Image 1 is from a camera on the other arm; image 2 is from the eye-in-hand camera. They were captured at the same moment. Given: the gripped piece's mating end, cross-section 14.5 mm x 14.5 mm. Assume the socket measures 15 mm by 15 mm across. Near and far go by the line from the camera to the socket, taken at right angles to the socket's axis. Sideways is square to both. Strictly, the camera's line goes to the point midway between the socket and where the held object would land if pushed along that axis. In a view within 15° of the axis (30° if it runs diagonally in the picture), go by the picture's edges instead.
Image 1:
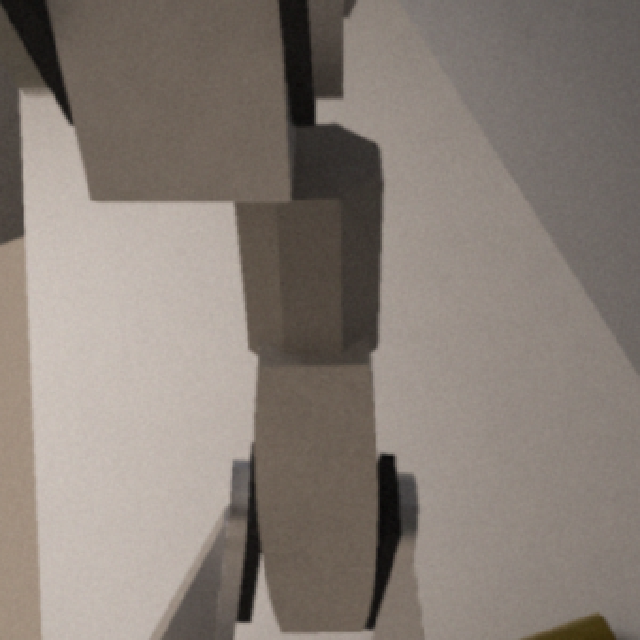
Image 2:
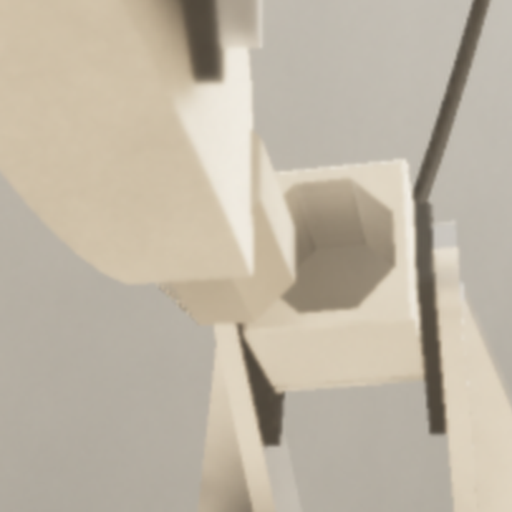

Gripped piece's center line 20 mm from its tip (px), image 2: (187, 181)
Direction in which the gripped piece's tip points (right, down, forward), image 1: [0.00, -0.68, -0.74]
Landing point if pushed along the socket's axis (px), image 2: (228, 262)
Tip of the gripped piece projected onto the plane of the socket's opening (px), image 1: (308, 158)
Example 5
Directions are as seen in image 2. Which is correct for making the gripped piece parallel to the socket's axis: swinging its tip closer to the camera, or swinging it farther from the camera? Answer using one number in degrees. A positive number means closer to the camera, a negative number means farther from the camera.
0.0
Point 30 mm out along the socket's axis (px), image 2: (281, 108)
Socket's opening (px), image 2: (324, 245)
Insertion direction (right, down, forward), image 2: [0.15, 0.21, 0.97]
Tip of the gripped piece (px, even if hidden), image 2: (228, 262)
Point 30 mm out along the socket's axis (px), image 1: (229, 377)
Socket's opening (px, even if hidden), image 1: (201, 152)
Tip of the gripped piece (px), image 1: (308, 159)
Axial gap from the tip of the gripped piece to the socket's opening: 0.1 mm
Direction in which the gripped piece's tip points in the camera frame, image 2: [0.15, 0.21, 0.97]
